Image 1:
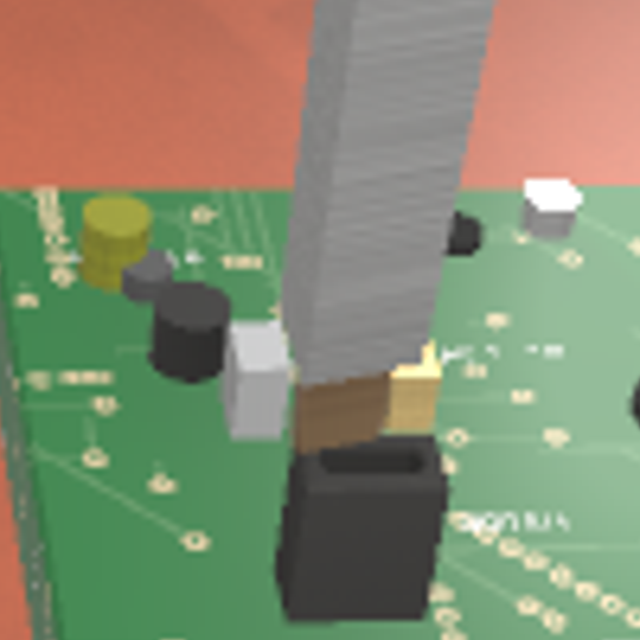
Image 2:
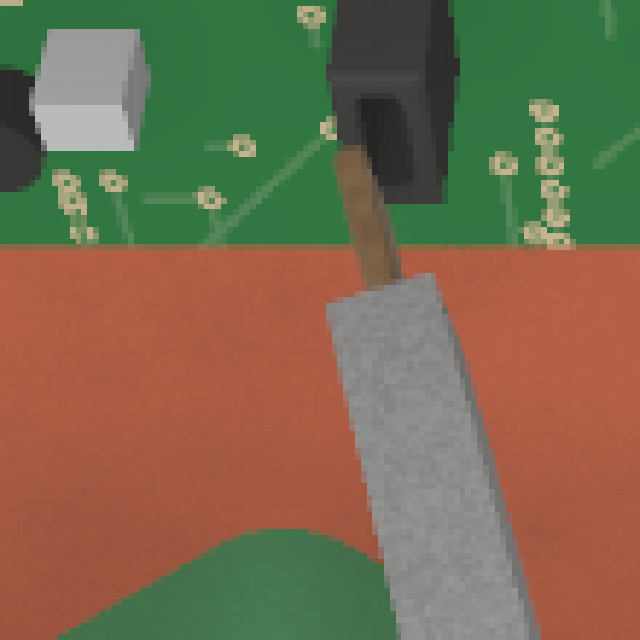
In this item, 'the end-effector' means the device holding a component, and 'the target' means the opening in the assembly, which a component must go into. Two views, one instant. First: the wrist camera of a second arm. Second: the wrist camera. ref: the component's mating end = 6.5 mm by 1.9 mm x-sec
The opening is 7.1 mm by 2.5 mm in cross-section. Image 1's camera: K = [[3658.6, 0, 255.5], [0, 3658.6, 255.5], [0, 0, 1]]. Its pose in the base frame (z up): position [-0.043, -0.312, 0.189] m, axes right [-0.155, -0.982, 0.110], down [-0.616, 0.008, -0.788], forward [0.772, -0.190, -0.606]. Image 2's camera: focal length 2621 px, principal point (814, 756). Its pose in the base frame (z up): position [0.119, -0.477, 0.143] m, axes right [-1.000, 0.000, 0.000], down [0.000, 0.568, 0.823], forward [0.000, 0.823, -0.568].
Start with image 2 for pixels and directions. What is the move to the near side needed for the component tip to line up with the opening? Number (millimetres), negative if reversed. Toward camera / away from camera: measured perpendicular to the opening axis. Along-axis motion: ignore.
2.8
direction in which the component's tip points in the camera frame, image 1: [-0.07, 0.59, 0.80]
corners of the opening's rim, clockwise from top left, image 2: (356, 99), (398, 99), (413, 188), (373, 188)
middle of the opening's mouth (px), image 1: (372, 459)
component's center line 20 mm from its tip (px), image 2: (424, 440)
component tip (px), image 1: (335, 435)
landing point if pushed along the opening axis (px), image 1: (334, 442)
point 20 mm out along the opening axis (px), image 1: (411, 233)
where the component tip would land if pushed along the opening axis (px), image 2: (361, 175)
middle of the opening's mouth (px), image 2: (385, 145)
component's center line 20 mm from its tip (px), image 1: (361, 267)
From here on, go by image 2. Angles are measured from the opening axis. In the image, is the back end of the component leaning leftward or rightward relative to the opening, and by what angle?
Rightward, 16°
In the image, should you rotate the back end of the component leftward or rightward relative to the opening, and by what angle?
Leftward, 16°
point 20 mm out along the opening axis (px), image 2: (352, 393)
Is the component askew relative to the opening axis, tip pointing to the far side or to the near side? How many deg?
1 deg to the near side
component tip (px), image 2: (360, 183)
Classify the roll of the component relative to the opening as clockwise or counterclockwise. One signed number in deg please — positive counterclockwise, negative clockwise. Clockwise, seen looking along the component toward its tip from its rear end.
8
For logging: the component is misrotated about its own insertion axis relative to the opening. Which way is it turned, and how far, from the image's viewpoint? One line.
counterclockwise 8 degrees
